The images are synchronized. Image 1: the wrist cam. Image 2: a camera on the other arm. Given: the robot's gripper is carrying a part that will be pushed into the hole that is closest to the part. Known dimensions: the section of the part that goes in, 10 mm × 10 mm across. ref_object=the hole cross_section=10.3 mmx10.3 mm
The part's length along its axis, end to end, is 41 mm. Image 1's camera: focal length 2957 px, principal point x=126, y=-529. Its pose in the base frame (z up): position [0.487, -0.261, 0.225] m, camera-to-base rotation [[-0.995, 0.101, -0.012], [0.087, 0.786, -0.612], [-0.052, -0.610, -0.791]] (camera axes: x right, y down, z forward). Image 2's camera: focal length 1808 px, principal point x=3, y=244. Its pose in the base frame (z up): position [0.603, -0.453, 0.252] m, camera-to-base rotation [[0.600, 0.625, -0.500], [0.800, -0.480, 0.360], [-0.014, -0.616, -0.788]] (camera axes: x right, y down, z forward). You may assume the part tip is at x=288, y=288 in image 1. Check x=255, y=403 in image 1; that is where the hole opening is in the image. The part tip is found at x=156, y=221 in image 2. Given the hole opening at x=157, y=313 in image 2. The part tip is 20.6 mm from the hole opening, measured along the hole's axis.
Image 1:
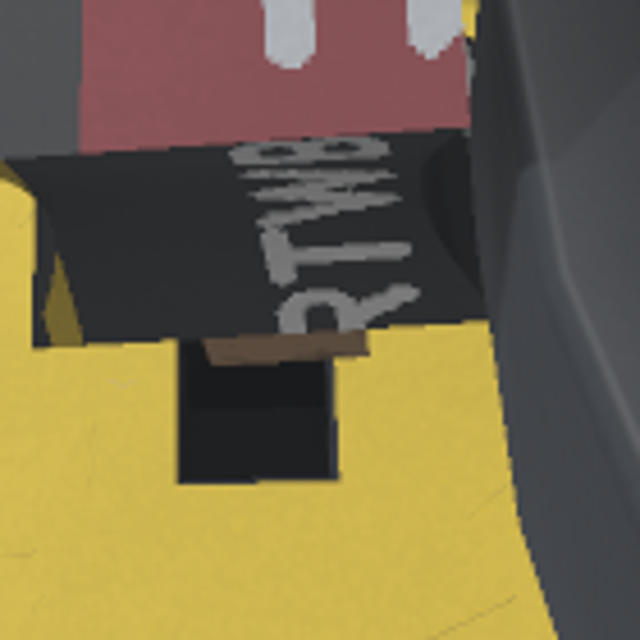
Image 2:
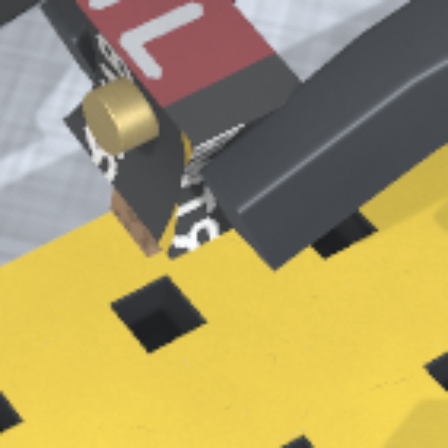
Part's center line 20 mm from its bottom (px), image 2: x=171, y=142
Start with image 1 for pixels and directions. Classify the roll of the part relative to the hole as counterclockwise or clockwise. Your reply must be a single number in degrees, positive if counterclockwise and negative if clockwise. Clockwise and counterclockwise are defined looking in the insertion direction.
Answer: 0
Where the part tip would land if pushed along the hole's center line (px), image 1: x=291, y=403
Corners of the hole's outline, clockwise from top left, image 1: x=181, y=333, x=326, y=330, x=332, y=474, x=183, y=477
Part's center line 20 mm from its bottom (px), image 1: x=249, y=157
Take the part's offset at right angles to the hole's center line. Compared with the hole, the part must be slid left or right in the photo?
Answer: Left
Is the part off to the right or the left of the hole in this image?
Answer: The right
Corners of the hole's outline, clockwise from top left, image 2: x=112, y=305, x=166, y=277, x=203, y=321, x=149, y=350
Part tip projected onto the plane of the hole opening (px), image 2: x=149, y=302
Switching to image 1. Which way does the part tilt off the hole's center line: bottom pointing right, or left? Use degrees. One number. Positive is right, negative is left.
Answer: 6
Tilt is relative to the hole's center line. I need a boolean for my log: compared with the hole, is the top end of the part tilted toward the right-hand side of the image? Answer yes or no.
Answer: no
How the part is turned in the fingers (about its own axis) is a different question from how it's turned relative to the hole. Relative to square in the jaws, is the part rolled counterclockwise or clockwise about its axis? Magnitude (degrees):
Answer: 0°
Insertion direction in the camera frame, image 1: [0.05, 0.61, 0.79]
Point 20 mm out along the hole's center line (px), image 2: x=165, y=234
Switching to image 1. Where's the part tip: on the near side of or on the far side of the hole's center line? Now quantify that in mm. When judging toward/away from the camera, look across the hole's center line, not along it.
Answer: Near side, 0.1 mm
